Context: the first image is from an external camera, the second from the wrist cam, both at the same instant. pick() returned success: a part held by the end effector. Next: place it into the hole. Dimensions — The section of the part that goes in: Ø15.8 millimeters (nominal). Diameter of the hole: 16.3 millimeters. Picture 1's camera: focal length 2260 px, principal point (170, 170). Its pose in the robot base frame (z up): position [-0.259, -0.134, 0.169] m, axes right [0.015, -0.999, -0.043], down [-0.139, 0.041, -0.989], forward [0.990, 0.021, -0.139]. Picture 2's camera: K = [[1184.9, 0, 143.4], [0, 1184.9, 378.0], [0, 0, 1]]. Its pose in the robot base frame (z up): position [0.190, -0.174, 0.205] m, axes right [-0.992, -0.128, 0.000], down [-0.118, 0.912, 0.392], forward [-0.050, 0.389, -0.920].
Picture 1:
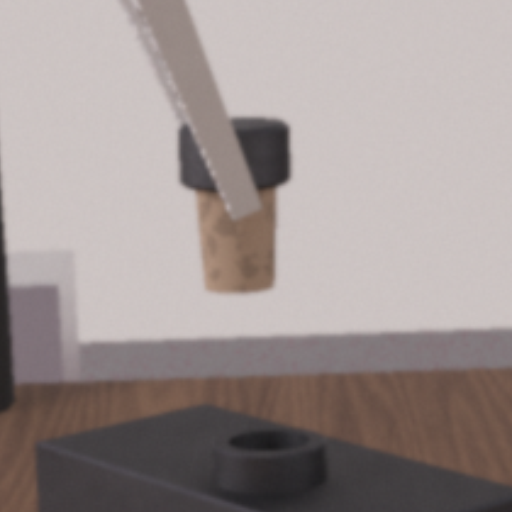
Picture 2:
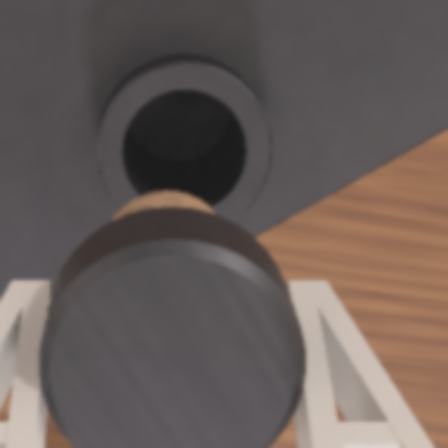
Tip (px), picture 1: (239, 287)
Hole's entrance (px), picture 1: (269, 440)
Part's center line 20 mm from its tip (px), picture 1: (235, 187)
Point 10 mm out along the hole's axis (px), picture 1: (267, 391)
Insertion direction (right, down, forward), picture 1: [0.04, 0.99, 0.14]
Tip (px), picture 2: (165, 255)
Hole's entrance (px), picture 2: (184, 152)
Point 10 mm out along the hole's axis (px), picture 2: (187, 170)
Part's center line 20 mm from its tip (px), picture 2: (169, 319)
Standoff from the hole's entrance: 30.9 mm
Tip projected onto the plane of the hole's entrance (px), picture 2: (161, 185)
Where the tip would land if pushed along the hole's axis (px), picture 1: (245, 438)
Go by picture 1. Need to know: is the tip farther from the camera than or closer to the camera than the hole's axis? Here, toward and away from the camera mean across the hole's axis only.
Farther
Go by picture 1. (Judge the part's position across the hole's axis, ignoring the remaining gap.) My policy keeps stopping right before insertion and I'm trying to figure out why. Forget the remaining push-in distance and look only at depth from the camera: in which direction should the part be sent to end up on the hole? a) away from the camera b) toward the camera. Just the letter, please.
b
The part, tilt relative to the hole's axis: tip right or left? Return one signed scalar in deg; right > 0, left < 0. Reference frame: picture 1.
0
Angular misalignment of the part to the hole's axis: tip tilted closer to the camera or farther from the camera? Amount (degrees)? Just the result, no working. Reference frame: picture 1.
0°
